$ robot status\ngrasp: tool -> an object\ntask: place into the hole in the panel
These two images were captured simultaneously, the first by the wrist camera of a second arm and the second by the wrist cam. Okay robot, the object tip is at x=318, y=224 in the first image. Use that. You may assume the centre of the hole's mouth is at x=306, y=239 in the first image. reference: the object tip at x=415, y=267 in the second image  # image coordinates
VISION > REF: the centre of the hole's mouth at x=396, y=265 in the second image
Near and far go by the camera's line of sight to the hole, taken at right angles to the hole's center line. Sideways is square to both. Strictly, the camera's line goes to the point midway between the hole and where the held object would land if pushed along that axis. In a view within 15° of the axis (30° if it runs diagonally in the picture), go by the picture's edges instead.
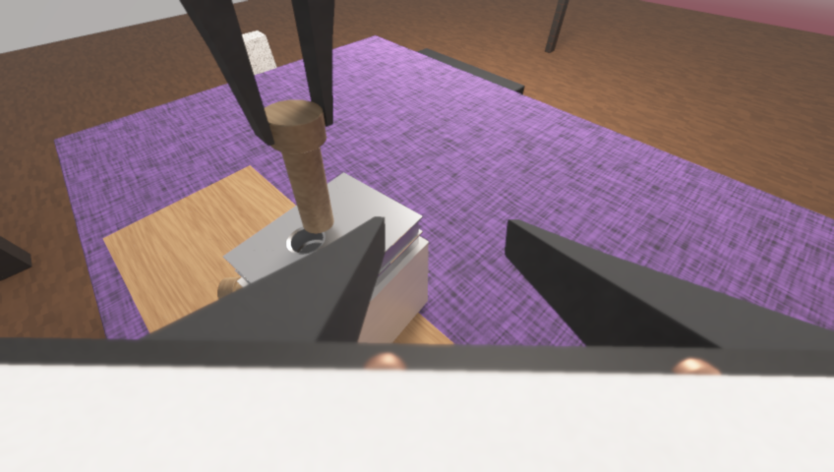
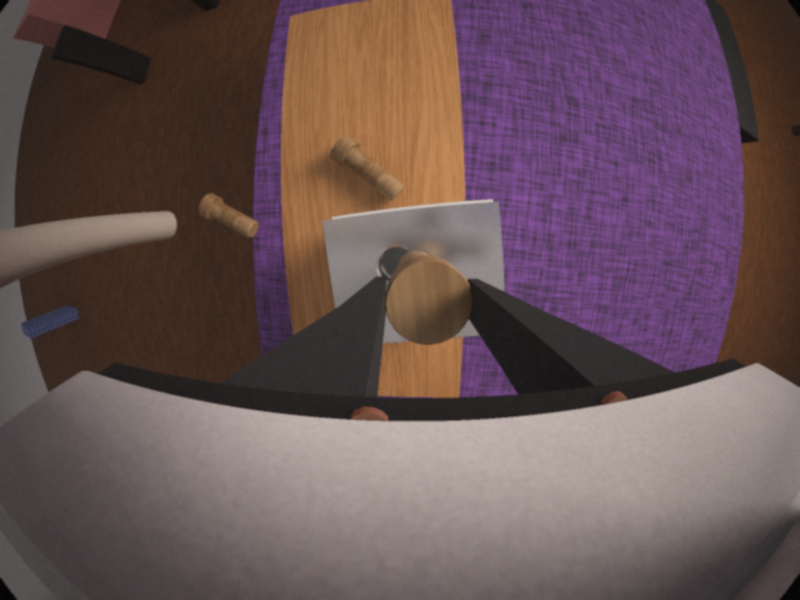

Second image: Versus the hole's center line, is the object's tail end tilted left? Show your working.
Tip at x=415, y=267
50 mm back along its center line: x=421, y=281
If it were straight, that would be at x=411, y=281
The difference has a component of 9.7 px right
At about 1.81 px/mm, that's 9.7 / 1.81 = 5.4 mm
Its tail end leans asin(5.4 / 50) = 6° that way, so its tip points left
Answer: no
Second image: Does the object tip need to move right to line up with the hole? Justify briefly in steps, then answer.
Tip at x=415, y=267, hole at x=396, y=265
Gap along the axis ≈ 7.6 mm
Pushed straight in, it lands at x=416, y=266
Its miss has a component of 19.6 px right
Scale that way ≈ 1.35 px/mm
Offset = 19.6 / 1.35 = 14.5 mm
Answer: no
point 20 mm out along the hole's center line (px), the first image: x=298, y=223
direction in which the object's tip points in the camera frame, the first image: [-0.06, 0.69, 0.72]
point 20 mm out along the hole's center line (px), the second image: x=393, y=269
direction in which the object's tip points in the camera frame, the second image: [-0.01, -0.24, 0.97]
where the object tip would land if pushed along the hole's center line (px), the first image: x=321, y=230
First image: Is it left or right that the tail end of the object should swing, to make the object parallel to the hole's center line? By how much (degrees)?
left, 6°
